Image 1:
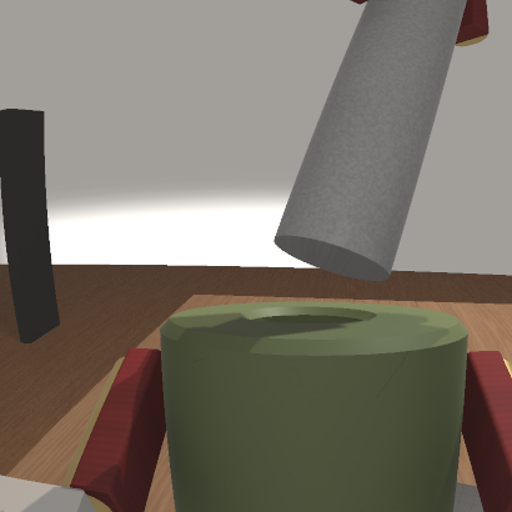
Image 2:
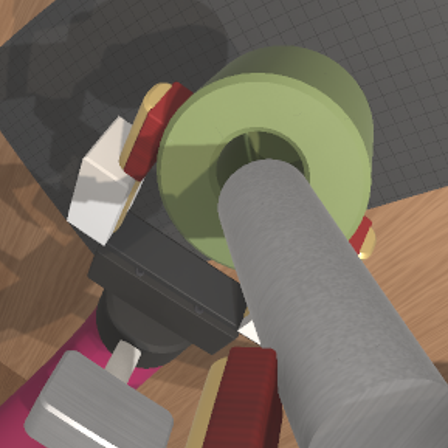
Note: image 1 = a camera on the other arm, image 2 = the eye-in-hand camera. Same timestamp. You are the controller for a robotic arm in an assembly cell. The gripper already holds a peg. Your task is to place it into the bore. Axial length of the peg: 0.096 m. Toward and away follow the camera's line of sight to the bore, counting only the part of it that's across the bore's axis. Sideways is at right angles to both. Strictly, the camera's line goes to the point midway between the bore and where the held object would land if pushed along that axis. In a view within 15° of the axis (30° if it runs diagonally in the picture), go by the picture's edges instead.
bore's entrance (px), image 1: (307, 313)
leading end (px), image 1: (331, 259)
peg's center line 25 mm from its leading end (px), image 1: (362, 166)
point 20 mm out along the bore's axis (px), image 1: (308, 228)
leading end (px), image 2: (265, 204)
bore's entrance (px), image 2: (258, 176)
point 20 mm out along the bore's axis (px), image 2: (245, 203)
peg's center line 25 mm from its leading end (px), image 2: (284, 243)
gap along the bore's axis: 13 mm
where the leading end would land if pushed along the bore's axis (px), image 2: (272, 186)
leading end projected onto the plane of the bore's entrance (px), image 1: (330, 314)
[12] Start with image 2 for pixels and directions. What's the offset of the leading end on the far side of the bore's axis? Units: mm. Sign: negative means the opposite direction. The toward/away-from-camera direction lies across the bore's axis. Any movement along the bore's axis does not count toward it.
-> 1
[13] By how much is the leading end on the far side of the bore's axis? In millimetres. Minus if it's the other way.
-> 1
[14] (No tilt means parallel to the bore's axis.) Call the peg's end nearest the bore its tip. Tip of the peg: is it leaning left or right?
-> Left.
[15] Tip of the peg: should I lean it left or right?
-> Right.
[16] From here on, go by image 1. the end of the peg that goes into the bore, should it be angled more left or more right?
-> right
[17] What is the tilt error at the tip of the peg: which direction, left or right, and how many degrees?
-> Left, 17°
